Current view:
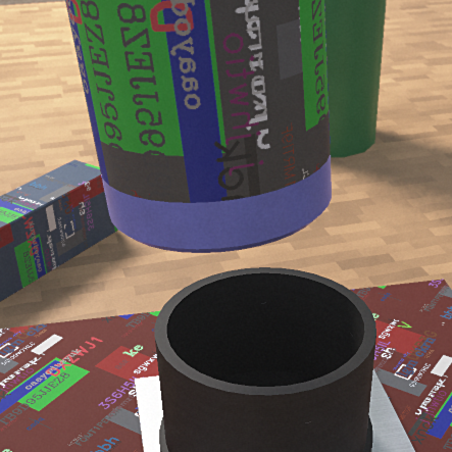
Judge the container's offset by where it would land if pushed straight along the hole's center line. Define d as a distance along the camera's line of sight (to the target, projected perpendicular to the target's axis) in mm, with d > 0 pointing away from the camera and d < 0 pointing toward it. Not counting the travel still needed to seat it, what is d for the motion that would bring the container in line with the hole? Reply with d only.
7

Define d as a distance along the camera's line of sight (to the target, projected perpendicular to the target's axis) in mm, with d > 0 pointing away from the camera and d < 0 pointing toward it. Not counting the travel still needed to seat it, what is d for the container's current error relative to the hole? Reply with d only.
-7

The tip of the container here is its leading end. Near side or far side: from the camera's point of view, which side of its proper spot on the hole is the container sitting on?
Near side

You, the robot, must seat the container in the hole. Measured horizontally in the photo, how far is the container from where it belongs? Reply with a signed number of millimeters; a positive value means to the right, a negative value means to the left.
-11 mm

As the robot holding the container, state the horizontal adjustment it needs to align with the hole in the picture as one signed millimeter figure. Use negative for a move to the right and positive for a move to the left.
-11 mm

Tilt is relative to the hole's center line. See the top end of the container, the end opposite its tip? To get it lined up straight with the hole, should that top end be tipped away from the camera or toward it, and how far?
Toward the camera, 3 degrees.

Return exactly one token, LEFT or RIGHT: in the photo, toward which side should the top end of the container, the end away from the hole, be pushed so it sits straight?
RIGHT

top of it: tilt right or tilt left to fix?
right
